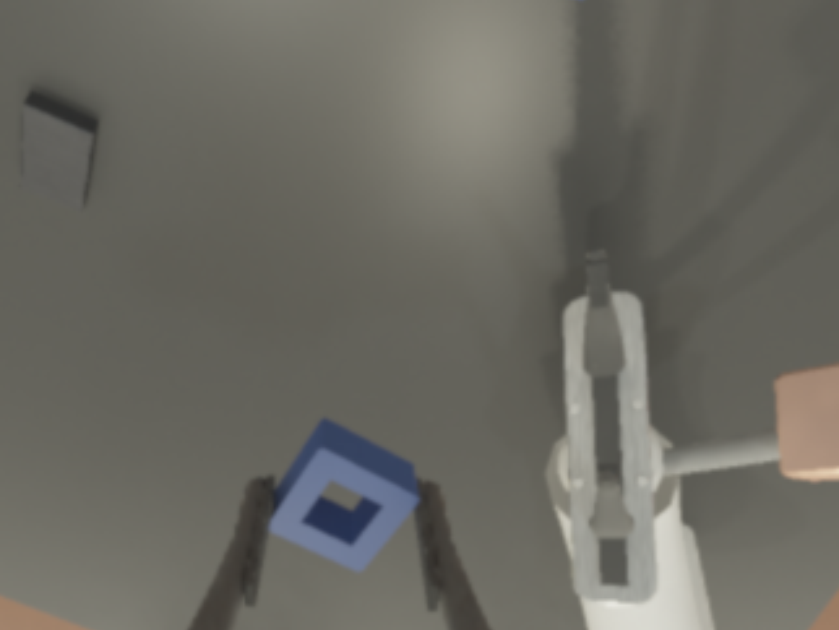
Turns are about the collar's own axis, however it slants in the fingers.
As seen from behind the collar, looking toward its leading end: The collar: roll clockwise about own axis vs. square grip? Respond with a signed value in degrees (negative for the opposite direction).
30

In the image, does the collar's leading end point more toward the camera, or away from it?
away

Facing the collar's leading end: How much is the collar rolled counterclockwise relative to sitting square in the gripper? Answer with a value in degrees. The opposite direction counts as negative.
30
